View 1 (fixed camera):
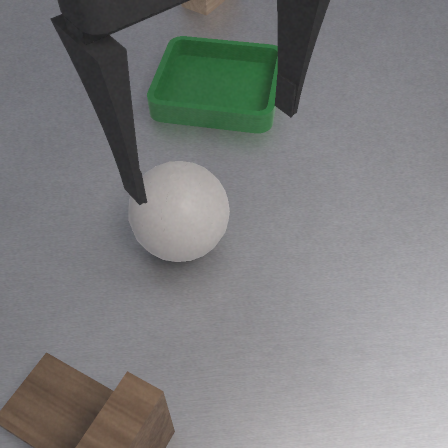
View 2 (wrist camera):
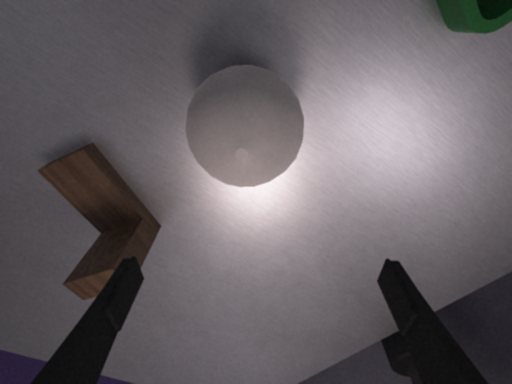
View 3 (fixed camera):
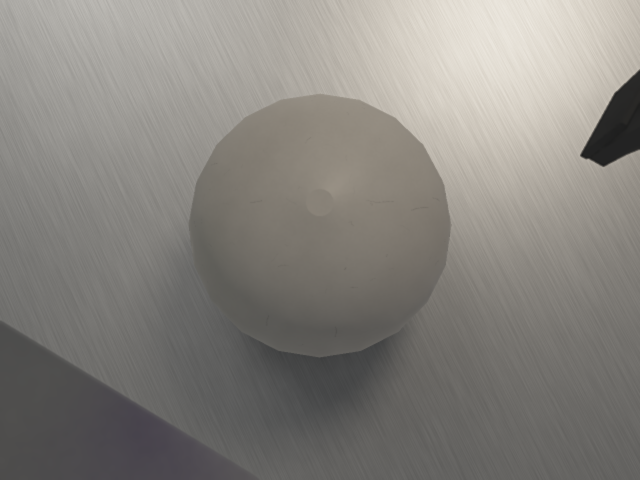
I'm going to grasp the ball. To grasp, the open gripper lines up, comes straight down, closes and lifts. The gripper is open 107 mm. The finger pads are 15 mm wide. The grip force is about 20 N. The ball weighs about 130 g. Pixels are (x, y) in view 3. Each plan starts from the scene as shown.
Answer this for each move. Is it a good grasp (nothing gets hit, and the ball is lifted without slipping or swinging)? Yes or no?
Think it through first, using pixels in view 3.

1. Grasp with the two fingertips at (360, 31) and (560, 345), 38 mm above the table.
Way in: clear.
The fingers overlap it by 16 mm from their tips.
They only catch its edge, so the first finger pushes it aside.
Answer: No

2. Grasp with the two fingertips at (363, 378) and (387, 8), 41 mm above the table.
Way in: clear.
The fingers overlap it by 32 mm from their tips.
Width at the pads: 69 mm
Once gripped, the pads press on it about 20° from head-on.
Weight: about 130 g
Center of mass: (319, 225), 15 mm horizontally from the middle of where it's gripped
The pads can hold that.
Answer: Yes

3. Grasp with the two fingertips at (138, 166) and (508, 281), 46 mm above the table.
Way in: clear.
The fingers overlap it by 28 mm from their tips.
Width at the pads: 70 mm
Once gripped, the pads press on it about 10° from head-on.
Weight: about 130 g
Center of mass: (319, 225), 2 mm horizontally from the middle of where it's gripped
The pads can hold that.
Answer: Yes

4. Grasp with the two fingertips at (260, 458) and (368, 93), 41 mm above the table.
Way in: clear.
The fingers overlap it by 33 mm from their tips.
Width at the pads: 72 mm
Once gripped, the pads press on it about 10° from head-on.
Weight: about 130 g
Center of mass: (319, 225), 3 mm horizontally from the middle of where it's gripped
The pads can hold that.
Answer: Yes

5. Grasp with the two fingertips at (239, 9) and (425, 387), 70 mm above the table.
Way in: clear.
The fingers overlap it by 4 mm from their tips.
They meet a corner or a slope.
That's too steep for friction to hold.
Answer: No

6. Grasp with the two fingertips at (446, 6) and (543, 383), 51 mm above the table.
Way in: clear.
Between the pads: nothing. They close 6 mm to the side of it.
Answer: No
